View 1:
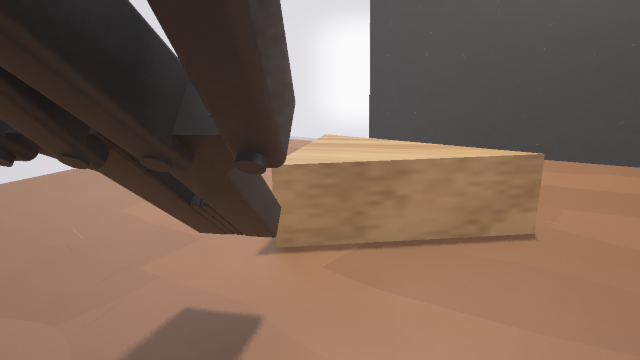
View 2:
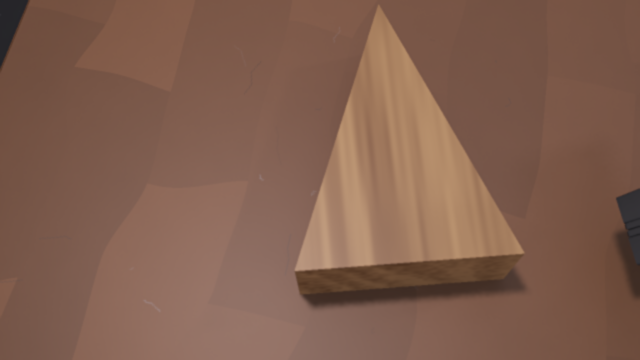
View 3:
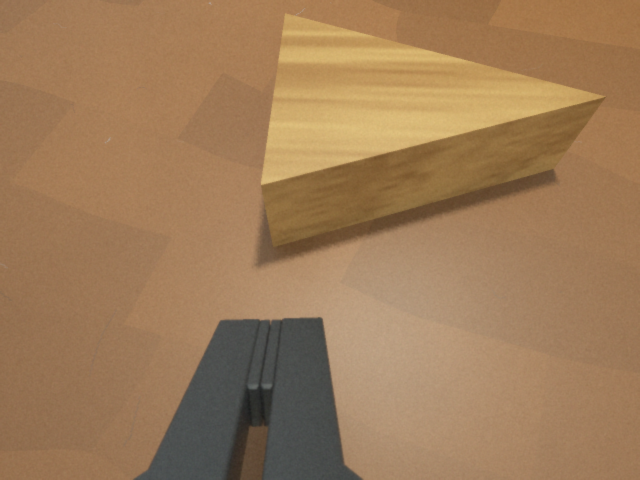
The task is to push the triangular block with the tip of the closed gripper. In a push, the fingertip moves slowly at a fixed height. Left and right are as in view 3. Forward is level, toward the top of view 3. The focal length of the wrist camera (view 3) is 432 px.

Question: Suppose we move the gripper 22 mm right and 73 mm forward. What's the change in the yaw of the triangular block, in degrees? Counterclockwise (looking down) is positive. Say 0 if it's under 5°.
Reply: -16

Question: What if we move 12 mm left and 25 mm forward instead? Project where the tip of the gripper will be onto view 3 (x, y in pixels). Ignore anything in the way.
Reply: (229, 239)
